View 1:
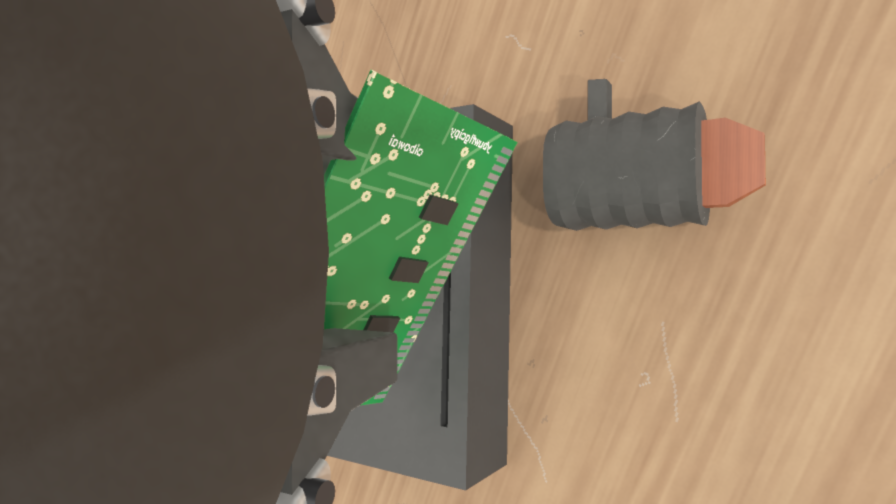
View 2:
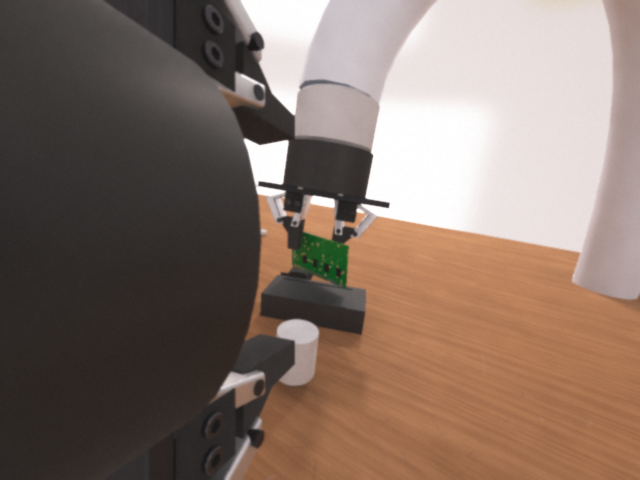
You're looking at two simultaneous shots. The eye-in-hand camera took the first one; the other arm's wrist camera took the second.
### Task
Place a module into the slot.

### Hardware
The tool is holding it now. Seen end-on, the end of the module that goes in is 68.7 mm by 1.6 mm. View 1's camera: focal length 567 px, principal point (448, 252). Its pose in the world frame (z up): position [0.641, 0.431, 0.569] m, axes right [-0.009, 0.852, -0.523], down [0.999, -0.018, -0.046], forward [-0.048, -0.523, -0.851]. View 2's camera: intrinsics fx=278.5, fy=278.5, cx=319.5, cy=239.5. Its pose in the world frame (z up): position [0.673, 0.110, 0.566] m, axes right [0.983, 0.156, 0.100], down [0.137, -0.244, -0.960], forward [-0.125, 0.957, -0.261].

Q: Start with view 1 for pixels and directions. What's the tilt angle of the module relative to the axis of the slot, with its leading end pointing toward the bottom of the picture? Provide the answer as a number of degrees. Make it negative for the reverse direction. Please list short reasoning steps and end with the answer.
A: Leading end at (444, 278)
30 mm back along its center line: (343, 267)
If it were straight, that would be at (357, 277)
The difference has a component of 10.6 px toward the top of the picture
At about 5.43 px/mm, that's 10.6 / 5.43 = 2.0 mm
Its rear end leans asin(2.0 / 30) = 4° that way, so its leading end points toward the bottom of the picture
Final answer: +4

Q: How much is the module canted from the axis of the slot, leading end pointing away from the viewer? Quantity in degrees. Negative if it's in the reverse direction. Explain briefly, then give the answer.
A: If it were straight, the module would be seen about 32° from end-on
It's seen about 39° from end-on
Its rear end leans 39 - 32 = 7° away from the viewer, so its leading end points toward the viewer
Final answer: -7

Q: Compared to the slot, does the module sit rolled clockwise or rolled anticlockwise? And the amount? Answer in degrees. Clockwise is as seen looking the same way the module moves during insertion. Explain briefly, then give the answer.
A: Across its leading end, its midline runs from (383, 395) to (512, 146)
Matched to the slot, that would run from (435, 427) to (452, 136)
So it's rolled about 30° clockwise
Final answer: 30 degrees clockwise

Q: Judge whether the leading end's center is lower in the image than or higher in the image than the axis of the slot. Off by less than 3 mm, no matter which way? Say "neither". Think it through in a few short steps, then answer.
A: Leading end at (444, 278), slot at (447, 281)
Gap along the axis ≈ 6.4 mm
Pushed straight in, it lands at (458, 278)
Its miss has a component of 2.4 px toward the top of the picture
Scale that way ≈ 4.2 px/mm
Offset = 2.4 / 4.2 = 0.6 mm
Final answer: neither

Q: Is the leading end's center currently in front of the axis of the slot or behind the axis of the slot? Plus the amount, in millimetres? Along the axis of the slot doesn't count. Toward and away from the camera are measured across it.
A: 3.1 mm in front

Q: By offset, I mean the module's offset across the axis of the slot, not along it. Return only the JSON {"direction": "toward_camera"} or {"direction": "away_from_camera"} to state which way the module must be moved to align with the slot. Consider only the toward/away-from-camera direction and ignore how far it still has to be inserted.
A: {"direction": "away_from_camera"}

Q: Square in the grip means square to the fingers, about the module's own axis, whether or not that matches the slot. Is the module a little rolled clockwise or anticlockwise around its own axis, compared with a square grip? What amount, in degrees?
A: 30 degrees clockwise
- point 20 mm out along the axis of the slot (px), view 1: (397, 280)
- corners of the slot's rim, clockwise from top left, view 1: (446, 142), (453, 141), (447, 423), (440, 422)
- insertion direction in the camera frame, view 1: [0.52, 0.05, 0.85]
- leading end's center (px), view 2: (317, 276)
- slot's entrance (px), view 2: (316, 283)
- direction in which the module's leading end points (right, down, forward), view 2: [-0.02, 0.93, 0.36]
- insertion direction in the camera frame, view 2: [-0.10, 0.96, 0.26]
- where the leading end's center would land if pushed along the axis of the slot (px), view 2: (316, 282)
